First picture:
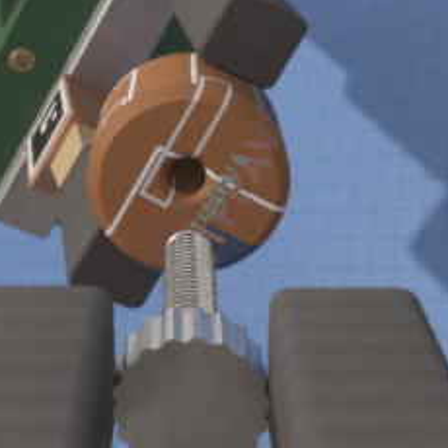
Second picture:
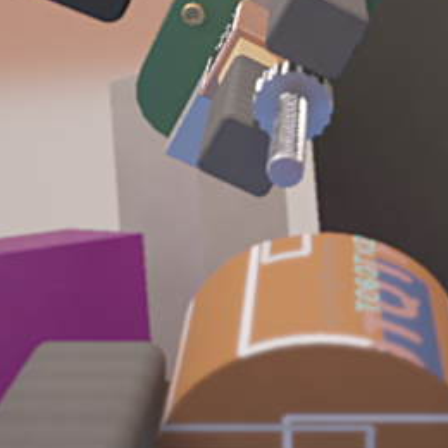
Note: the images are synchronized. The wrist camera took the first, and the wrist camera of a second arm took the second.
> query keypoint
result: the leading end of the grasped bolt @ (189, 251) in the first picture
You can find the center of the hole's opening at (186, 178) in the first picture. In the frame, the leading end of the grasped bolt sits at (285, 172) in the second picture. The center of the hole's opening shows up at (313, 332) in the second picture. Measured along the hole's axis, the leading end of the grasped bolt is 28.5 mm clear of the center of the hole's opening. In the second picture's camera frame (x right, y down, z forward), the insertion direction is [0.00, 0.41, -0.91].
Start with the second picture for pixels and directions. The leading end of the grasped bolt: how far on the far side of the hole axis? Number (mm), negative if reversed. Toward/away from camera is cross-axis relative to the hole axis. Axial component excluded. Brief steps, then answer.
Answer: The second picture: tip at (285, 172), hole at (313, 332)
The first picture: tip at (189, 251), hole at (186, 178)
Let g be the gap along the axis, d the offset away from the second picture's camera, and s the offset to the right in the second picture
s ≈ -3.9 mm
In the second picture it looks 19.7 mm out along the axis: 0.64 g - 0.76 d - 0.03 s = 19.7
In the first picture it looks 0.3 mm across the axis (right is positive): 0.9 d - 0.44 s = 0.3
Solving: g = 28.7 mm, d = -1.6 mm
Final answer: -1.6
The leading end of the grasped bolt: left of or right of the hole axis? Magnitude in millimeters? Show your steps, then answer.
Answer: Tip at (285, 172), hole at (313, 332)
Gap along the axis ≈ 28.5 mm
Pushed straight in, it lands at (273, 318)
Its miss has a component of 40.3 px left
Scale that way ≈ 10.3 px/mm
Offset = 40.3 / 10.3 = 3.9 mm
Final answer: left, 3.9 mm
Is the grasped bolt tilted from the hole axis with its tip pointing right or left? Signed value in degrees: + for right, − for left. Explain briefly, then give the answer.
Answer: Tip at (285, 172)
20 mm back along its center line: (292, 107)
If it were straight, that would be at (290, 105)
The difference has a component of 2.1 px right
At about 6.69 px/mm, that's 2.1 / 6.69 = 0.3 mm
Its tail end leans asin(0.3 / 20) = 1° that way, so its tip points left
Final answer: -1
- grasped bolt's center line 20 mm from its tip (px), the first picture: (190, 376)
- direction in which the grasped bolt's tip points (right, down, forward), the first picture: [0.02, -0.21, 0.98]
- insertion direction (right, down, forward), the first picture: [0.02, -0.19, 0.98]
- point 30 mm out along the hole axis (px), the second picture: (315, 178)
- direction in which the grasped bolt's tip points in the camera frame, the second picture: [-0.01, 0.39, -0.92]
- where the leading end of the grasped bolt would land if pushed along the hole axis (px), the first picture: (188, 147)
